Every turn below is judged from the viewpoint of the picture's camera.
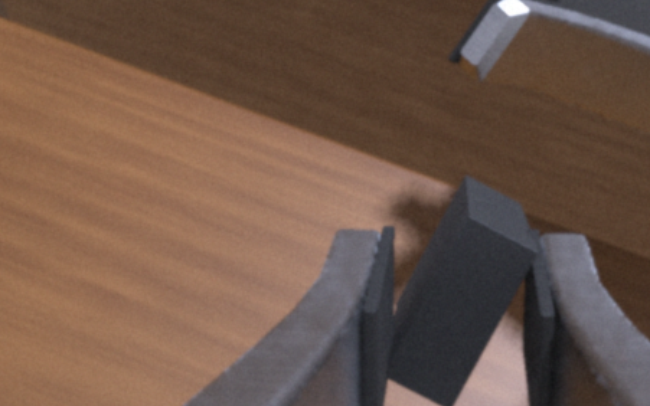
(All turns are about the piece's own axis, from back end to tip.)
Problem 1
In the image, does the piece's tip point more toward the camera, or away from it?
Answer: away
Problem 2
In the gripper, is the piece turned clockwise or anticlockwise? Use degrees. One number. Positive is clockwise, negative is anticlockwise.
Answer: 27
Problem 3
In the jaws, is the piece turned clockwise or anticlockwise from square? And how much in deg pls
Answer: 27° clockwise
